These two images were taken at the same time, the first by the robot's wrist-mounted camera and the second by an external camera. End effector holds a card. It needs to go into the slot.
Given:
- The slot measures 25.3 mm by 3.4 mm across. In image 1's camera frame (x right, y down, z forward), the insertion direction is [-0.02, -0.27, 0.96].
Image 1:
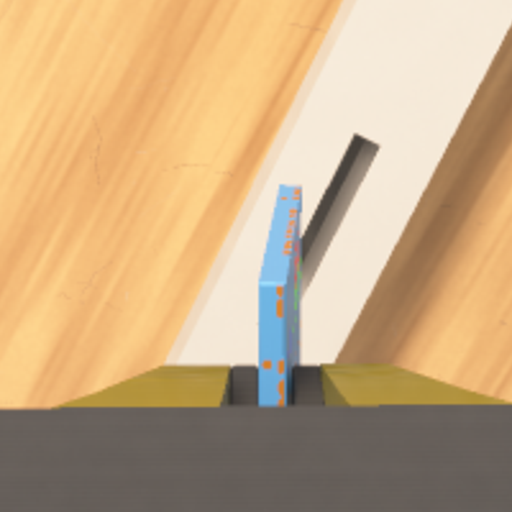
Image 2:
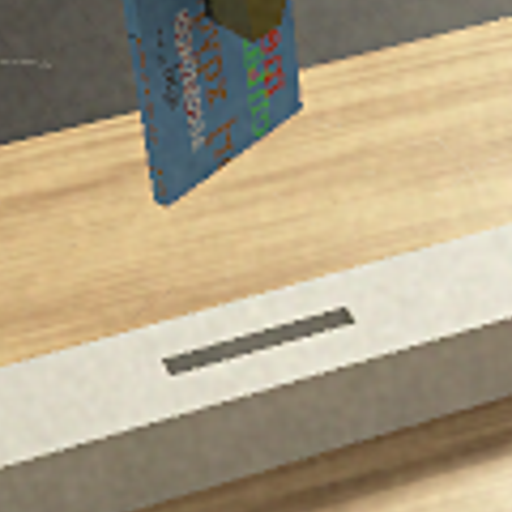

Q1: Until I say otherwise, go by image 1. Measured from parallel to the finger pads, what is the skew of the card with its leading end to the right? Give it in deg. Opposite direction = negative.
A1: +4

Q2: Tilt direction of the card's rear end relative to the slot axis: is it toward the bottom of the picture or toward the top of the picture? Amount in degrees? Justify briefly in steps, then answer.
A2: Leading end at (290,304)
20 mm back along its center line: (280,377)
If it were straight, that would be at (296,372)
The difference has a component of 4.3 px toward the bottom of the picture
At about 11.18 px/mm, that's 4.3 / 11.18 = 0.4 mm
Its rear end leans asin(0.4 / 20) = 1° that way, so its leading end points toward the top of the picture
Answer: down, 1°

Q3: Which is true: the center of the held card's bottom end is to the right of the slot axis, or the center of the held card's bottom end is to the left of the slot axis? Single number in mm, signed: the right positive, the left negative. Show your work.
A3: Leading end at (290,304), slot at (318,236)
Gap along the axis ≈ 27.9 mm
Pushed straight in, it lands at (284,235)
Its miss has a component of 33.8 px to the left
Scale that way ≈ 8.68 px/mm
Offset = 33.8 / 8.68 = 3.9 mm
Answer: -3.9

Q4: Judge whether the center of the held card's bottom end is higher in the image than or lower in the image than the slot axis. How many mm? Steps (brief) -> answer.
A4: Leading end at (290,304), slot at (318,236)
Gap along the axis ≈ 27.9 mm
Pushed straight in, it lands at (284,235)
Its miss has a component of 1.9 px toward the top of the picture
Scale that way ≈ 8.43 px/mm
Offset = 1.9 / 8.43 = 0.2 mm
Answer: higher, 0.2 mm

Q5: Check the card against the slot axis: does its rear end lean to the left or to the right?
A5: left

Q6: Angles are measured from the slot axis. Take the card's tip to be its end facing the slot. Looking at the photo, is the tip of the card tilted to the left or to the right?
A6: To the right.

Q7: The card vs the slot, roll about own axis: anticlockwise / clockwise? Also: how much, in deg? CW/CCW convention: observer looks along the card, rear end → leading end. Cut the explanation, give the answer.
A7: anticlockwise, 26°

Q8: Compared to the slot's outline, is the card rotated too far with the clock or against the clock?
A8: against
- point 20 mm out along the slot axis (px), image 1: (326,284)
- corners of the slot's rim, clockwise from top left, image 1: (354,132), (381,145), (283,336), (257,325)
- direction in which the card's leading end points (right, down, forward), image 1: [0.05, -0.29, 0.96]
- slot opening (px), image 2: (259,340)
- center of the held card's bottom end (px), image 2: (229,155)
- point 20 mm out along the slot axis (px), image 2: (254,220)
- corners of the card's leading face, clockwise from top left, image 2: (154,202), (289,104), (302,110), (167,209)
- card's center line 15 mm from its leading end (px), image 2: (216,52)
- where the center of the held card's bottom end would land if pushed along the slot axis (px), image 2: (238,326)

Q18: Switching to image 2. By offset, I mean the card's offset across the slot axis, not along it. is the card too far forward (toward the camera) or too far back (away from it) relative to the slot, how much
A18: too far back, 2.9 mm

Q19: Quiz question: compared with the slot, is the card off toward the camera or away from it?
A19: Away from it
